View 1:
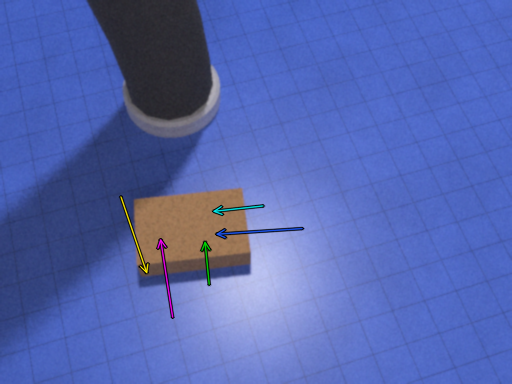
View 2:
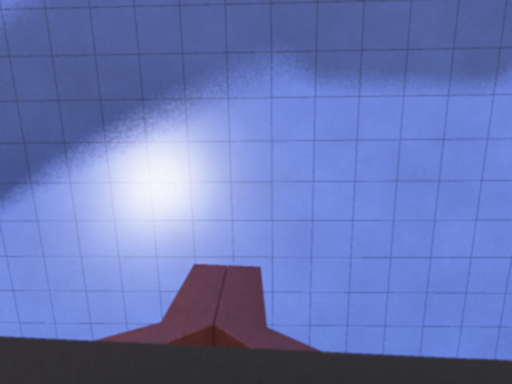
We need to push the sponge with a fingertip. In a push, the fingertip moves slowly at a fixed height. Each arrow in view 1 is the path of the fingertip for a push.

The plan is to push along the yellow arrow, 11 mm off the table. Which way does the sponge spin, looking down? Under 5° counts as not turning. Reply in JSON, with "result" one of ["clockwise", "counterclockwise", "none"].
{"result": "counterclockwise"}
